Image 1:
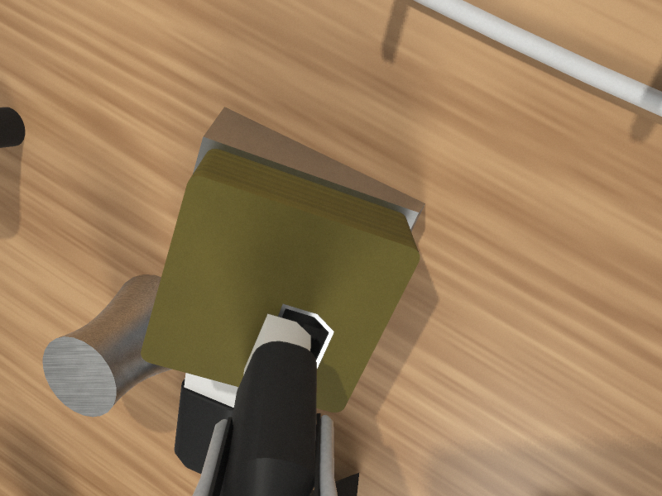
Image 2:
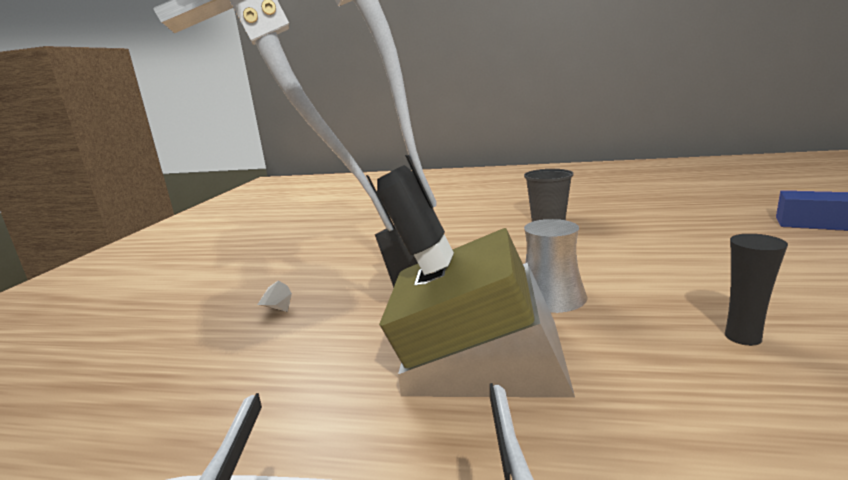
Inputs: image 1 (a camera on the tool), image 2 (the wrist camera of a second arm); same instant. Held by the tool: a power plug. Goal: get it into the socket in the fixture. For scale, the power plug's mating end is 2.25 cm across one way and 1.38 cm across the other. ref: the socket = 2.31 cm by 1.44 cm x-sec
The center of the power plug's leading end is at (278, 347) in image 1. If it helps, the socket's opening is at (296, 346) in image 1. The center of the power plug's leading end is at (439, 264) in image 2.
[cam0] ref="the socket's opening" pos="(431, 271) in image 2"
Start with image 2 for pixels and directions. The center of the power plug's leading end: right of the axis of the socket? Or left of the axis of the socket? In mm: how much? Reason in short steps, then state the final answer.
Leading end at (439, 264), socket at (431, 271)
Gap along the axis ≈ 1.5 mm
Pushed straight in, it lands at (440, 267)
Its miss has a component of 9.8 px right
Scale that way ≈ 1.97 px/mm
Offset = 9.8 / 1.97 = 5.0 mm
Answer: right, 5.0 mm
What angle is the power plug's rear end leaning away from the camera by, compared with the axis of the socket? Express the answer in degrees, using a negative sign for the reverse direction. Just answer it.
+7
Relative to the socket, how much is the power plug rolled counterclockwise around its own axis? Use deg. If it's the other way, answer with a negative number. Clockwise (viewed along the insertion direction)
-1
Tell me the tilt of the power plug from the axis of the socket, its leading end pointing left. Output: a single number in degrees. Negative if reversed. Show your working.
Leading end at (439, 264)
50 mm back along its center line: (393, 175)
If it were straight, that would be at (393, 176)
The difference has a component of 0.0 px right
At about 2.06 px/mm, that's 0.0 / 2.06 = 0.0 mm
Its rear end leans asin(0.0 / 50) = 0° that way
Answer: 0
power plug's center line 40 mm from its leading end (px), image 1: (266, 473)
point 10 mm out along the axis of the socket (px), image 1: (294, 369)
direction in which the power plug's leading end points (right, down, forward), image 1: [-0.01, -0.55, 0.83]
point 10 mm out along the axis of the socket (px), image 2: (422, 254)
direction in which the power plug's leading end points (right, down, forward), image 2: [0.46, 0.88, 0.14]
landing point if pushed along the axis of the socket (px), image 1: (279, 344)
